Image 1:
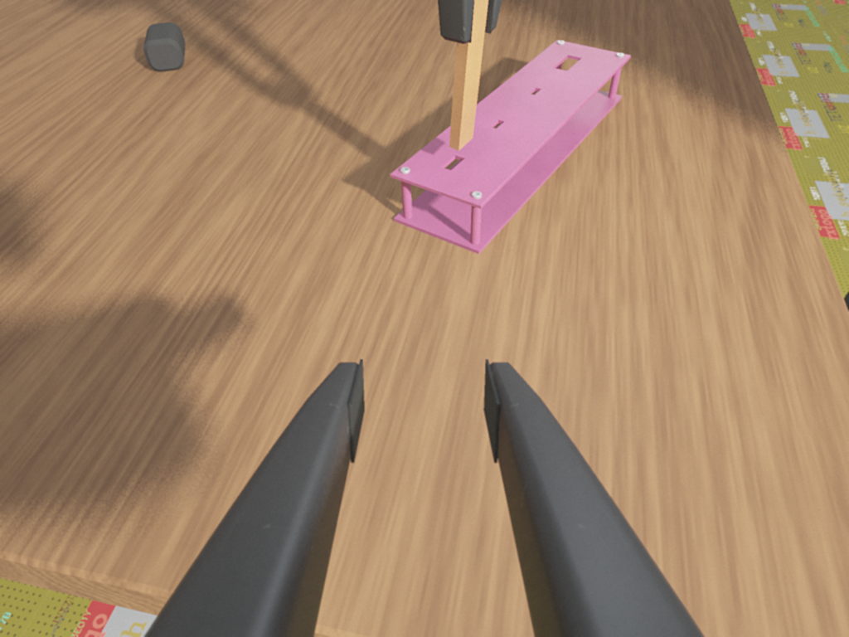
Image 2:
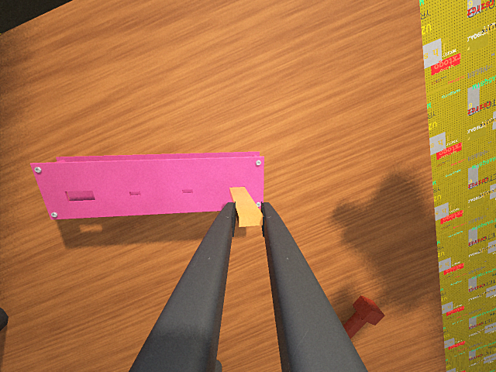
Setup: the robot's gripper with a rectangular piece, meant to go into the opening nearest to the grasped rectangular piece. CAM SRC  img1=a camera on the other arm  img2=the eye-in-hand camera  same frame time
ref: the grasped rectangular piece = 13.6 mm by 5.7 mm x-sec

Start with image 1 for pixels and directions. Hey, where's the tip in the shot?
(461, 142)
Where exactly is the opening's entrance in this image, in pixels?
(453, 162)
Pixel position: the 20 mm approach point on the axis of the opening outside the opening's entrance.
(453, 127)
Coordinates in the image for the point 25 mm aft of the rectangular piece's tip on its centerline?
(465, 97)
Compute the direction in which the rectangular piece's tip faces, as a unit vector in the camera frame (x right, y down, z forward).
[-0.03, 0.61, 0.79]
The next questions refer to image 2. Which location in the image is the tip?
(236, 190)
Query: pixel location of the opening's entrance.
(237, 189)
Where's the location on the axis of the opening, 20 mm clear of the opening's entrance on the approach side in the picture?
(238, 197)
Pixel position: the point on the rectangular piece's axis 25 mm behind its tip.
(240, 197)
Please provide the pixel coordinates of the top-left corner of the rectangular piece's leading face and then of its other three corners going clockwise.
(229, 187), (244, 186), (244, 192), (229, 193)
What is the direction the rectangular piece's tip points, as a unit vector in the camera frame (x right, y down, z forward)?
[-0.16, -0.22, 0.96]
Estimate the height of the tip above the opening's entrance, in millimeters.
12.3
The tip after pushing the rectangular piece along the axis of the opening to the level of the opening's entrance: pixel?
(236, 185)
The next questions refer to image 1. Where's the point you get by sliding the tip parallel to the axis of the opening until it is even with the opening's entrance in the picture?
(460, 163)
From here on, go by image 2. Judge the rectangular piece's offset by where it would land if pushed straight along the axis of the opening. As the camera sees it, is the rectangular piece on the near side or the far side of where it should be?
the near side
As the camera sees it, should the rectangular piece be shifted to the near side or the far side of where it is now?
the far side
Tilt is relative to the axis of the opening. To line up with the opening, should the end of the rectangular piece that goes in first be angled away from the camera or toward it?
toward
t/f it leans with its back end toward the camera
true
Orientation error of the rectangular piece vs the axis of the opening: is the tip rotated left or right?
Left
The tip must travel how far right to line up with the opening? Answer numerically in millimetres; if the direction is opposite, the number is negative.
0.9
